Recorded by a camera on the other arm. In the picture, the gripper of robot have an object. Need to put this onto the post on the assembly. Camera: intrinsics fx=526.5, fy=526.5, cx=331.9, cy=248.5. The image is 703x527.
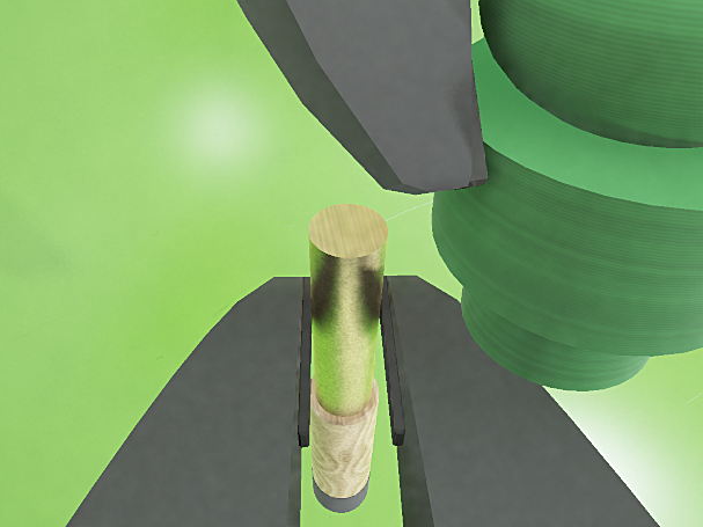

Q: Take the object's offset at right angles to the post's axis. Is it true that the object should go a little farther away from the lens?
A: Yes

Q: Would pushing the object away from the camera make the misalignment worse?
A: No

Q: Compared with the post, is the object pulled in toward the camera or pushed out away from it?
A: Pulled in

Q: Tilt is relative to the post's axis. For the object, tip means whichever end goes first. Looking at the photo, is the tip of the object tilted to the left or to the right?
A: To the right.

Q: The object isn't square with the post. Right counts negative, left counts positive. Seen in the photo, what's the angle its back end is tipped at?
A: 3.0°

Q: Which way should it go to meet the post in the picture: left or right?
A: Left

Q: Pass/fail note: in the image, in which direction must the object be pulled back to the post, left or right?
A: Left

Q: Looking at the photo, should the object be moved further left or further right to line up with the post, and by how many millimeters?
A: Further left, 30.2 mm
